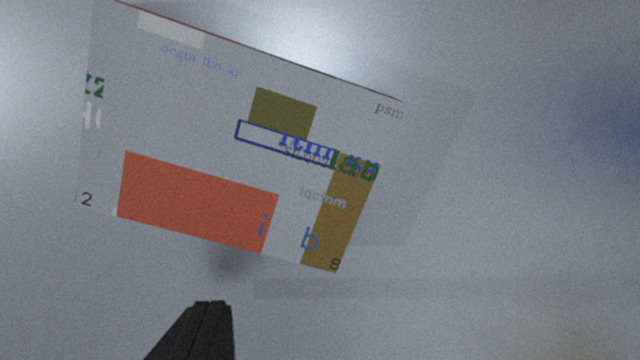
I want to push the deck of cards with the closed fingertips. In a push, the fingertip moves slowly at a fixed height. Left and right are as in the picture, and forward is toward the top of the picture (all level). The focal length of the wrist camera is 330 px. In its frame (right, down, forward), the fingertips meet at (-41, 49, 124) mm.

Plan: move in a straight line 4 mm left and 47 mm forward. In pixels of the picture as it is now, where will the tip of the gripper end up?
(182, 194)

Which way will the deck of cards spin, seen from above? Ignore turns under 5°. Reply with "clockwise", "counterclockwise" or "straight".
clockwise
